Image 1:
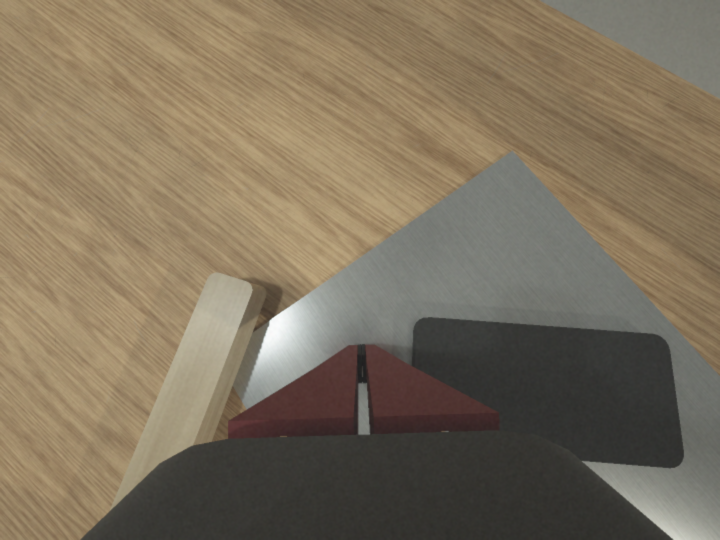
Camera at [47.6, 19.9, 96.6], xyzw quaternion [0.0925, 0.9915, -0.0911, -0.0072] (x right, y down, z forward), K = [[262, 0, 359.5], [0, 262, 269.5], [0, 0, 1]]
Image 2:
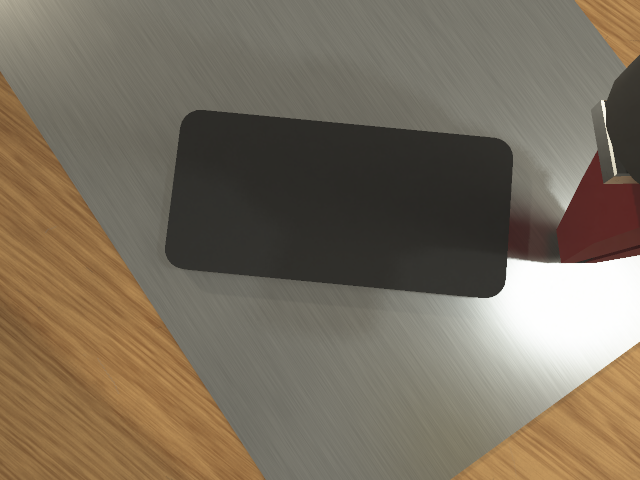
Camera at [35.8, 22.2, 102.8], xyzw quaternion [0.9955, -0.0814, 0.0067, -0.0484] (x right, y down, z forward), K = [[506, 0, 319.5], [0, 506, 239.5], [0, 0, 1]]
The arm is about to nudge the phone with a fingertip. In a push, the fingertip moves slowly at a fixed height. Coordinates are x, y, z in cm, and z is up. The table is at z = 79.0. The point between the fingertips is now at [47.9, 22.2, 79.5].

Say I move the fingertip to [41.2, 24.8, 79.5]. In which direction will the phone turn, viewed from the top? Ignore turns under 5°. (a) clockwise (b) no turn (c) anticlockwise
b

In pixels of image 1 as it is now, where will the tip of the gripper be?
[477, 378]

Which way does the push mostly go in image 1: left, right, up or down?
right
